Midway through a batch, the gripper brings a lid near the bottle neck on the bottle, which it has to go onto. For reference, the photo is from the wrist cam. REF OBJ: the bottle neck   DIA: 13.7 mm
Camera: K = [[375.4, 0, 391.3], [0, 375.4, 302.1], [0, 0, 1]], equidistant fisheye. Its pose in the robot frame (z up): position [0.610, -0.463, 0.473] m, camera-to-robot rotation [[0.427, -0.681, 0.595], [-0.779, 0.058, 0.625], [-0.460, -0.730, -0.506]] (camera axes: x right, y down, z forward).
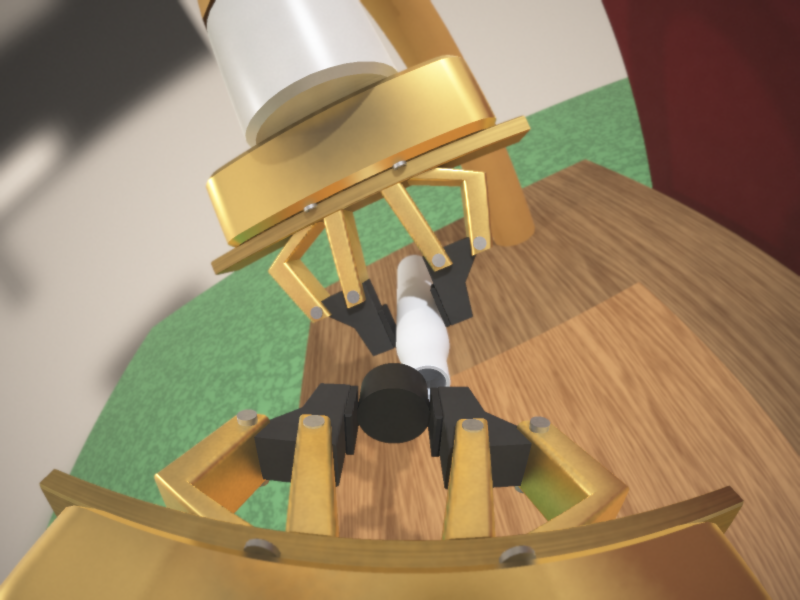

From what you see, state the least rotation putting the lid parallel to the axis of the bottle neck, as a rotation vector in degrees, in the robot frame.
[0, 0, 0]
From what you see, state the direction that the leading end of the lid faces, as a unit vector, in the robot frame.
[0.82, 0.54, -0.19]
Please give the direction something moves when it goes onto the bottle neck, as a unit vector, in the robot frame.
[0.82, 0.54, -0.19]
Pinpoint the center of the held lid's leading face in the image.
(394,390)
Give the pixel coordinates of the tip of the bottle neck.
(427,384)
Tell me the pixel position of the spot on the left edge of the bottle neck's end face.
(403,385)
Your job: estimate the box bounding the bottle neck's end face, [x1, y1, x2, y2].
[403, 364, 450, 403]
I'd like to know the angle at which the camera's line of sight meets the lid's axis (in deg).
36 degrees
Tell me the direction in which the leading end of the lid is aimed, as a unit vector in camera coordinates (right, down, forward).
[0.02, -0.39, 0.92]
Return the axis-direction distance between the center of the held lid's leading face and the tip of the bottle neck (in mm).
2.2 mm
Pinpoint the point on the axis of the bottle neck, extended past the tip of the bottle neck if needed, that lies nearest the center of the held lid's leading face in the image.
(427,389)
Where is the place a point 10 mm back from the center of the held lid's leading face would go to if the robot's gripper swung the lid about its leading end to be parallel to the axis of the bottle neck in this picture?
(393,412)
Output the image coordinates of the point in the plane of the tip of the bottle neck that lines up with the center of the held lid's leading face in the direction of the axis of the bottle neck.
(394,385)
